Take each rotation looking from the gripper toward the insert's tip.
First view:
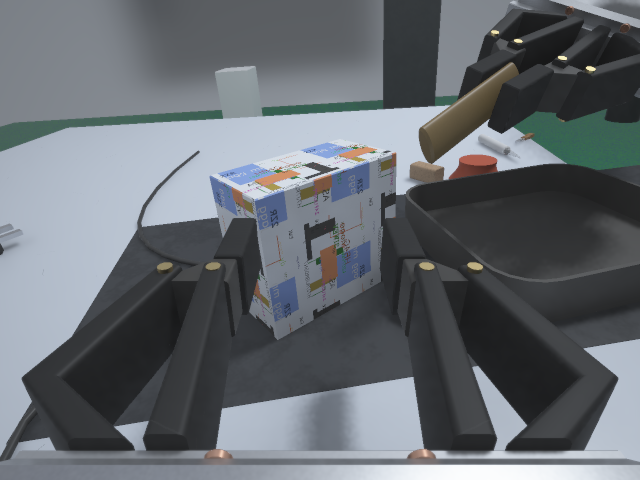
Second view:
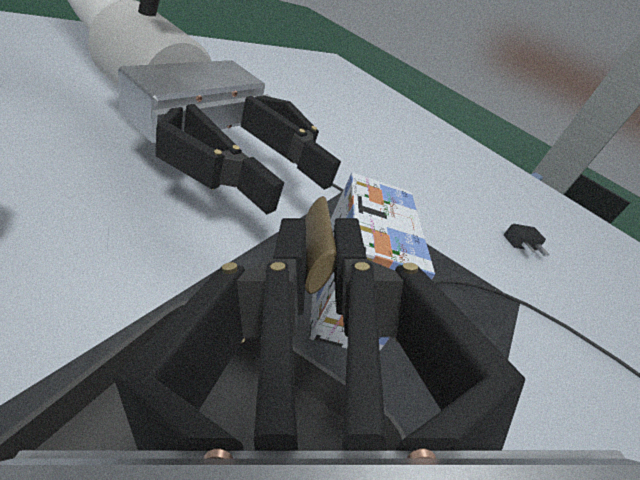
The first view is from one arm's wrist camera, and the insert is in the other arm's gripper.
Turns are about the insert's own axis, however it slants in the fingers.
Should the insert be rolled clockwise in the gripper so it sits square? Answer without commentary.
No
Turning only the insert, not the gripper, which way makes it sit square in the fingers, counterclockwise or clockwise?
Counterclockwise
